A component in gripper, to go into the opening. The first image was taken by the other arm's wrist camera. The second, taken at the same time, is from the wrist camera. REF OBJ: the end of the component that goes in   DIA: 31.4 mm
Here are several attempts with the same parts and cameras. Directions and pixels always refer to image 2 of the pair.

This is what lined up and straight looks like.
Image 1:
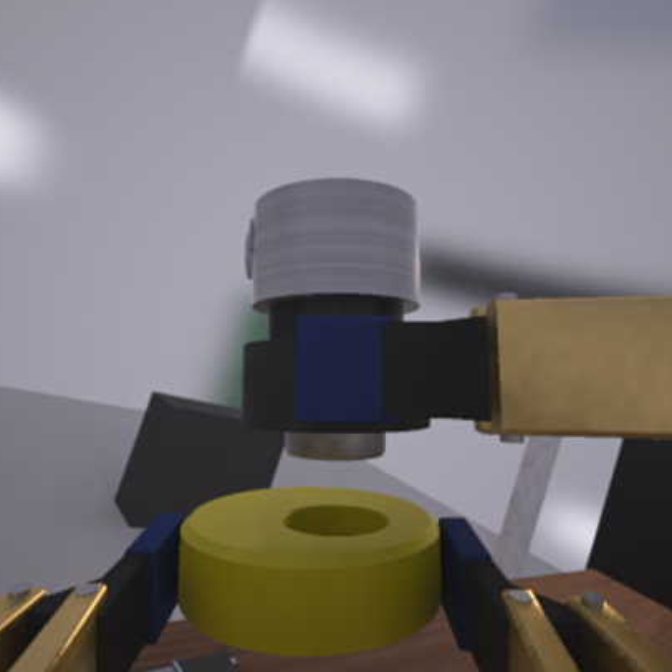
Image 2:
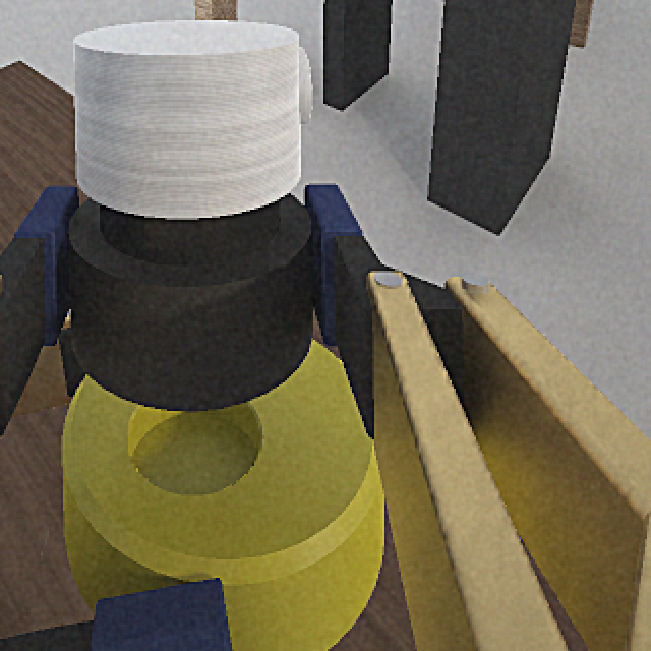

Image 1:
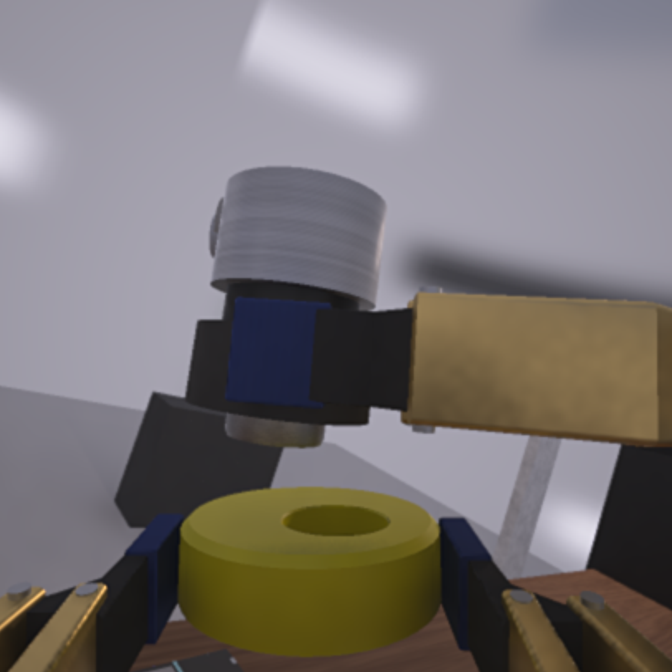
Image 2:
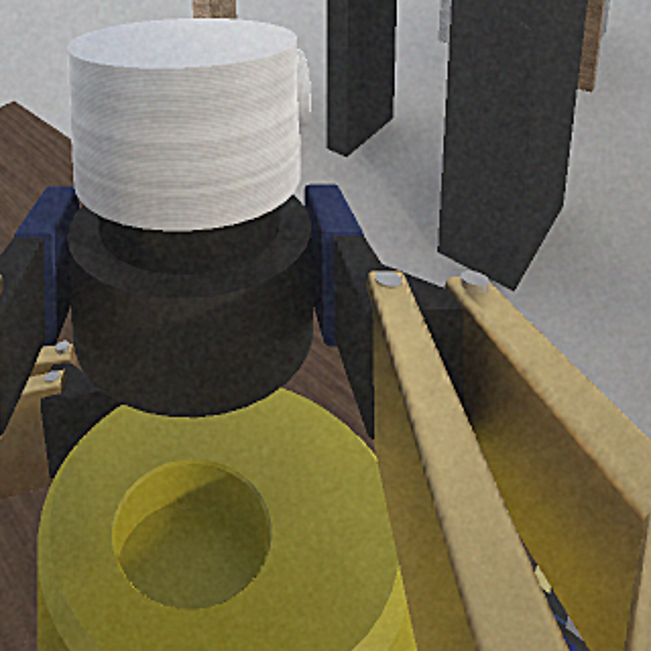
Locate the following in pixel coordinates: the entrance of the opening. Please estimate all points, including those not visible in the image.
(191, 523)

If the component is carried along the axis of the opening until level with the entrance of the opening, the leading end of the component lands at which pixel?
(196, 450)

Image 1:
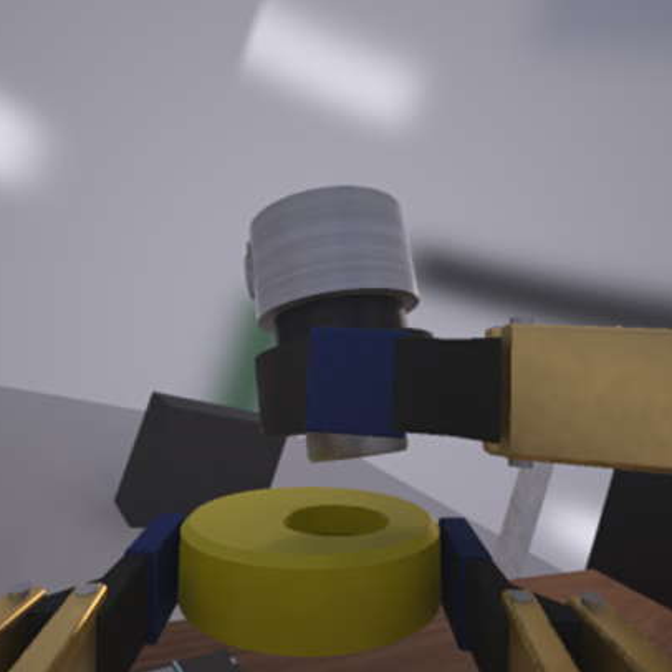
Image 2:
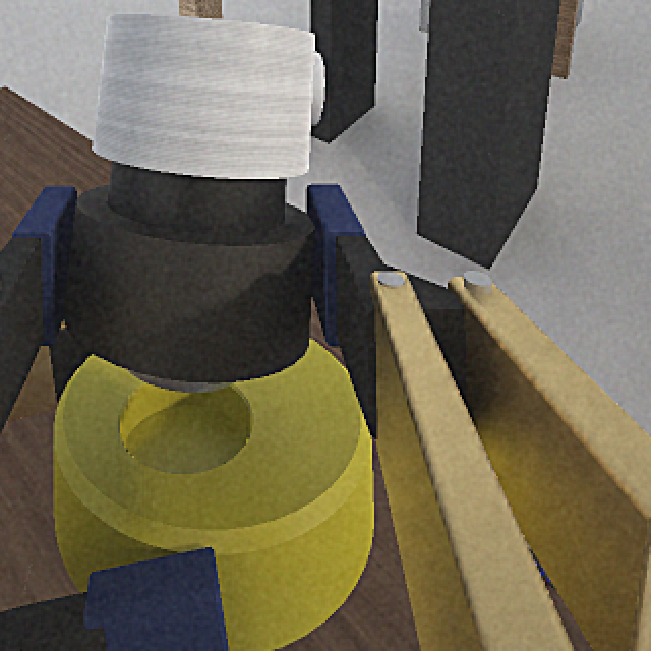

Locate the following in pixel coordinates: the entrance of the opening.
(185, 416)

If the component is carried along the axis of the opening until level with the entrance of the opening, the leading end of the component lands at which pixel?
(184, 439)

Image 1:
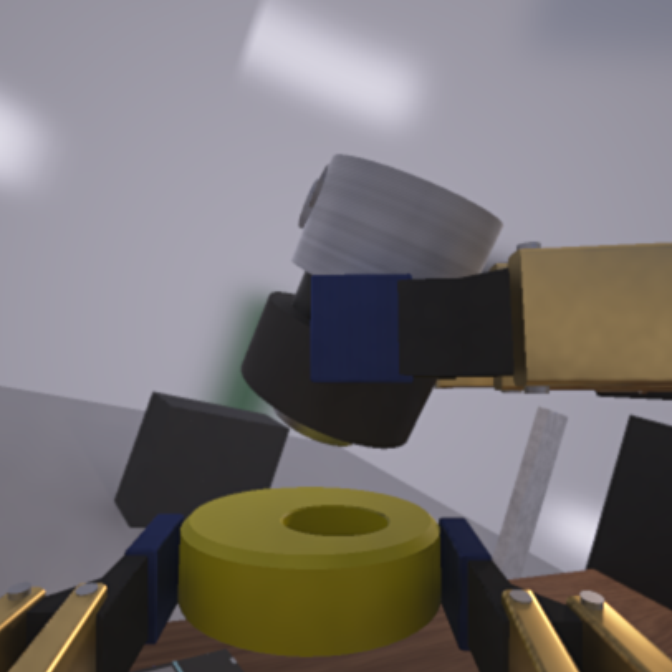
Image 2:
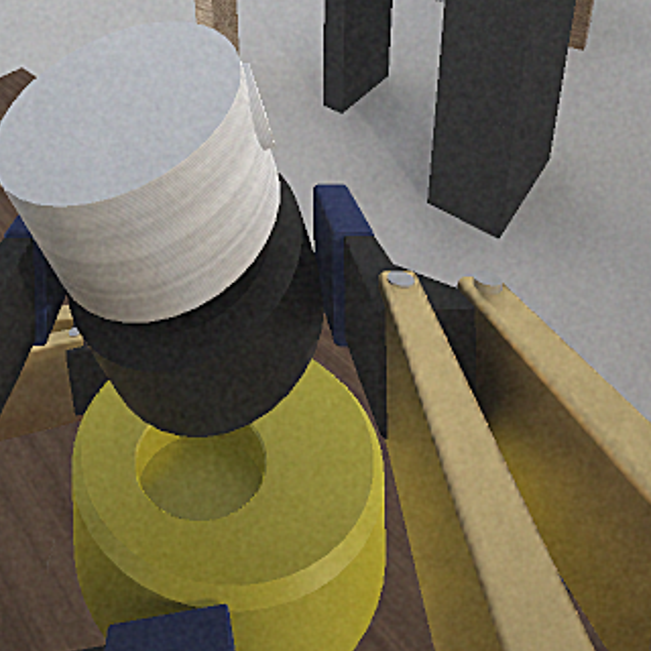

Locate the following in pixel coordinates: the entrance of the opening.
(200, 454)

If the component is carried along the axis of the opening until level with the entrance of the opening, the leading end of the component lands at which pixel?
(222, 432)

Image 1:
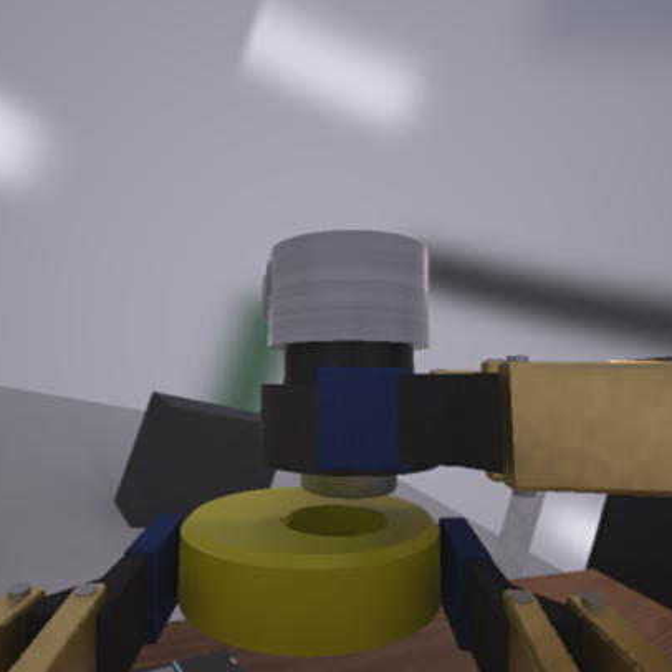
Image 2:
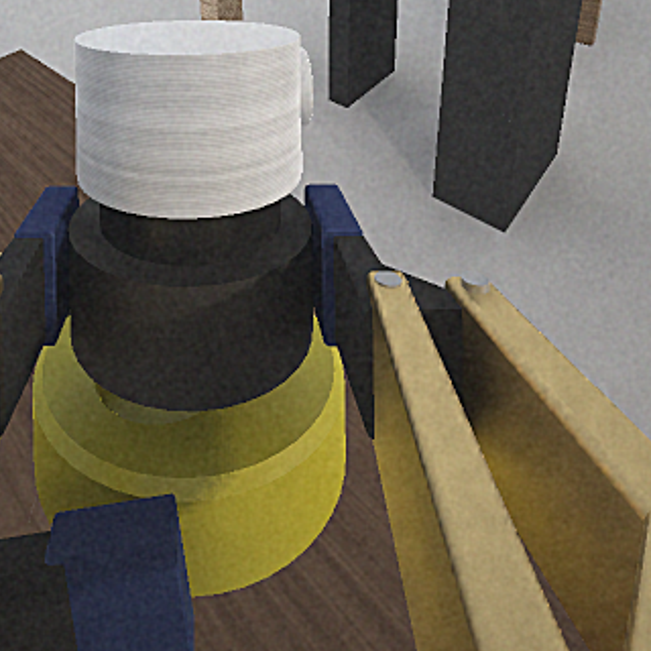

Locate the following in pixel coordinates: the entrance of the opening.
(160, 369)

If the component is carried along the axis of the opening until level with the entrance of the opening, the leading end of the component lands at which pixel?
(192, 381)

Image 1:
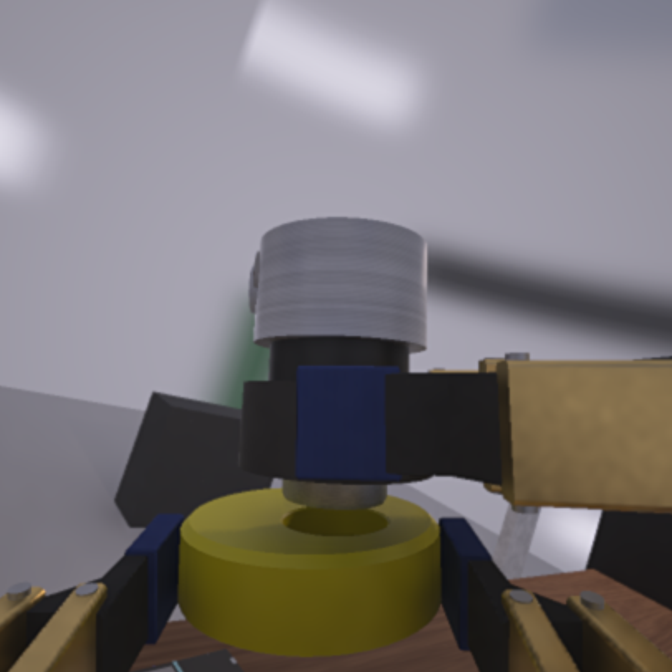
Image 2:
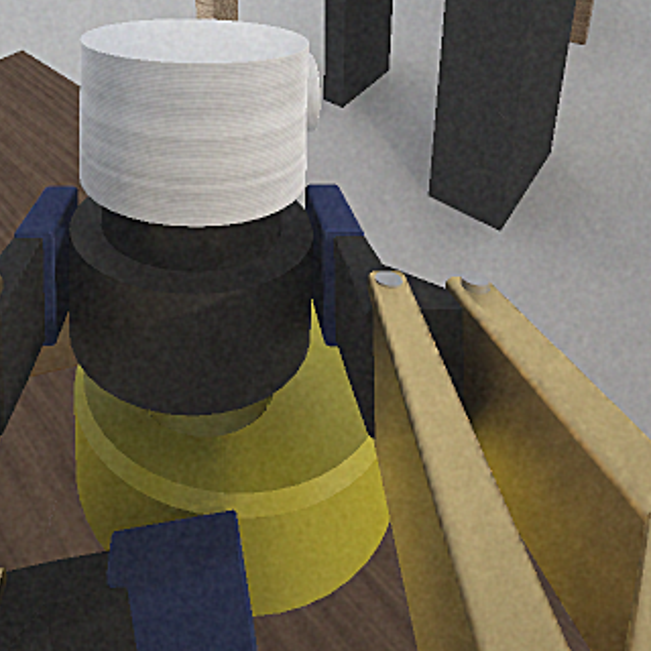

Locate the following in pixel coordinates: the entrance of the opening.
(205, 378)

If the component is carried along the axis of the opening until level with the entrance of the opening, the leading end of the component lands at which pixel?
(190, 378)
